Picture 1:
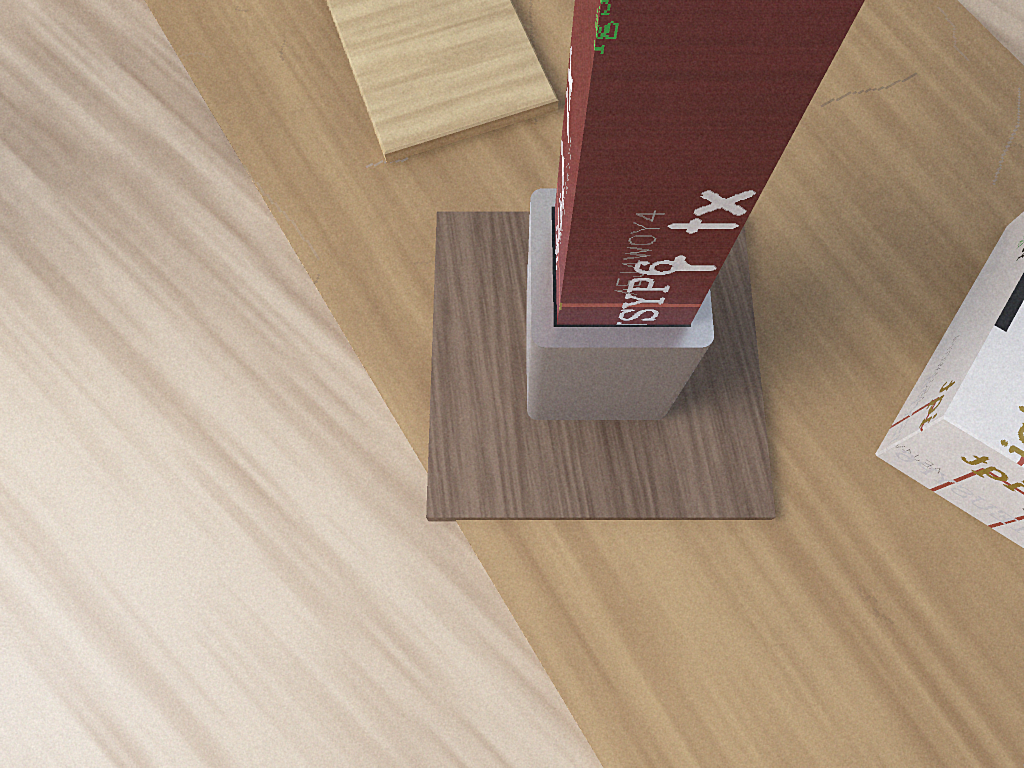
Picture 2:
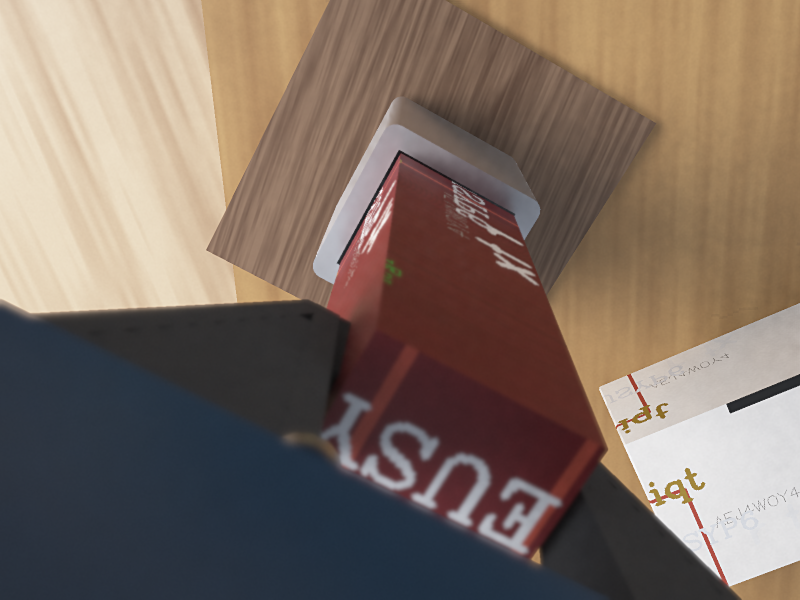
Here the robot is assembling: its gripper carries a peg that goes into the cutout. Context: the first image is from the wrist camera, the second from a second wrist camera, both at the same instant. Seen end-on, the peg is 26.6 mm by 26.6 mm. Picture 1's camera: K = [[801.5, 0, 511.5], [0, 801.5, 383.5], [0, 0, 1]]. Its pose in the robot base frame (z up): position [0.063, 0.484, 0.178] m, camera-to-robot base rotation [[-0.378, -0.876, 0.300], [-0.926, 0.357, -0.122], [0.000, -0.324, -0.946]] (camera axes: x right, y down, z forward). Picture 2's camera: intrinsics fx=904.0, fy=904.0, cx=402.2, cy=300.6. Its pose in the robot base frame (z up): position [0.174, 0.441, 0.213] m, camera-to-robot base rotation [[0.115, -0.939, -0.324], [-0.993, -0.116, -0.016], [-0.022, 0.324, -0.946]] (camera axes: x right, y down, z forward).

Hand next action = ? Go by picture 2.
It's lined up and straight, so slide it straight in.
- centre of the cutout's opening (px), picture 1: (619, 265)
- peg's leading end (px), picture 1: (620, 264)
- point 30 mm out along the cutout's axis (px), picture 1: (641, 182)
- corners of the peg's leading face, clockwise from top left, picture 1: (554, 207), (681, 207), (690, 324), (557, 324)
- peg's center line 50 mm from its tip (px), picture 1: (665, 105)
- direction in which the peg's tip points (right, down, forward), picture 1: [0.00, 0.32, 0.95]
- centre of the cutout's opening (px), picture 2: (425, 238)
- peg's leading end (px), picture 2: (426, 239)
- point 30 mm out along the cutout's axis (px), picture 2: (425, 282)
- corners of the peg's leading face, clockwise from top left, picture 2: (400, 153), (514, 215), (450, 321), (340, 263)
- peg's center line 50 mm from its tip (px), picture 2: (427, 323)
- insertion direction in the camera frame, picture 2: [0.02, -0.32, 0.95]
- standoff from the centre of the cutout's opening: 0.2 mm
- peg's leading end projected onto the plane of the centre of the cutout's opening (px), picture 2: (426, 239)
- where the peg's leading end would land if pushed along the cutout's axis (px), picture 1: (620, 265)
